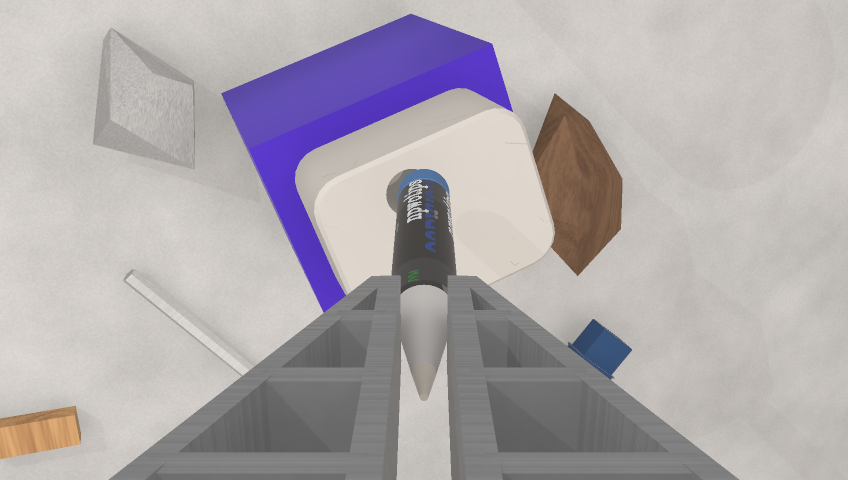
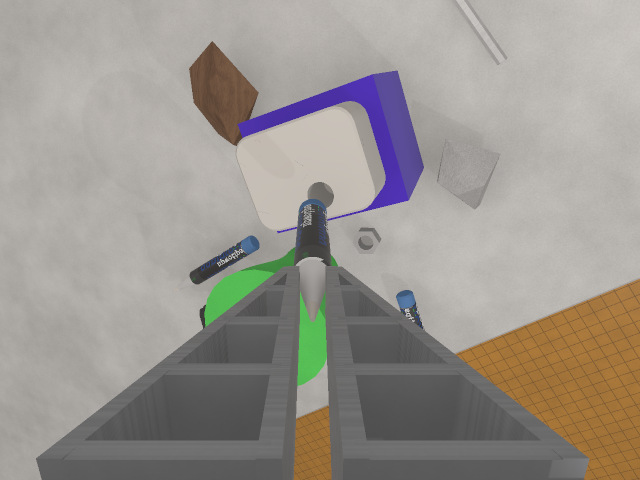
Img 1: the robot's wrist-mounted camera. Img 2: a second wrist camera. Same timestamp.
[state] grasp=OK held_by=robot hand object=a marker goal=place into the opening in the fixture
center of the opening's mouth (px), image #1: (410, 192)
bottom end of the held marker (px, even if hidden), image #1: (424, 192)
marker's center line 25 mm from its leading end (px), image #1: (424, 229)
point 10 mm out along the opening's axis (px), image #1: (422, 204)
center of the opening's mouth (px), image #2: (320, 195)
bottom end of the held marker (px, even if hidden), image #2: (312, 211)
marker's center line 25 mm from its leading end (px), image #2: (312, 231)
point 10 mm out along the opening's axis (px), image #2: (313, 201)
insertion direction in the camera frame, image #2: [0.30, -0.35, 0.89]
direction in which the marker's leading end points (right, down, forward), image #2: [0.00, -0.36, 0.93]
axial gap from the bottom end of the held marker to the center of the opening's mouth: 12.0 mm
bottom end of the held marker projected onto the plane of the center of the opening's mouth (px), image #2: (320, 204)
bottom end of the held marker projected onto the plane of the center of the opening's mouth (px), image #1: (409, 177)
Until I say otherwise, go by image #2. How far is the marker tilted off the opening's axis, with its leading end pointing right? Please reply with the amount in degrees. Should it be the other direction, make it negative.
-18
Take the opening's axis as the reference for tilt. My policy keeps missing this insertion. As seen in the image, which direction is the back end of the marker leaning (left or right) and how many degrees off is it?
Right, 18 degrees
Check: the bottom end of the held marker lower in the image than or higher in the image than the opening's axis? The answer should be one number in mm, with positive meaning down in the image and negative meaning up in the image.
3.9
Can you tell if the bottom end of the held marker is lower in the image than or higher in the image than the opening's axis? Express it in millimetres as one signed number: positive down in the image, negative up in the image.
3.9
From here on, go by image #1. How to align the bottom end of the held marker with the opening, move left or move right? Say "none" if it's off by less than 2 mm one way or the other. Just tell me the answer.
none
